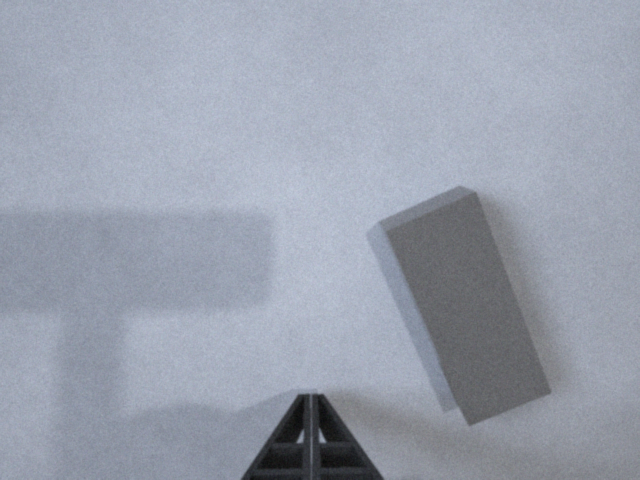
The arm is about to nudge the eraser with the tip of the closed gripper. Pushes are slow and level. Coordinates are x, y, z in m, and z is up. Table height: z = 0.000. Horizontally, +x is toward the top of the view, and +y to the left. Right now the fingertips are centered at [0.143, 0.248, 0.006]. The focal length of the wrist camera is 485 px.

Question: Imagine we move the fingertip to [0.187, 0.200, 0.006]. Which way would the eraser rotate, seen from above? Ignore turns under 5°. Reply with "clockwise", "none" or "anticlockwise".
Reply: clockwise
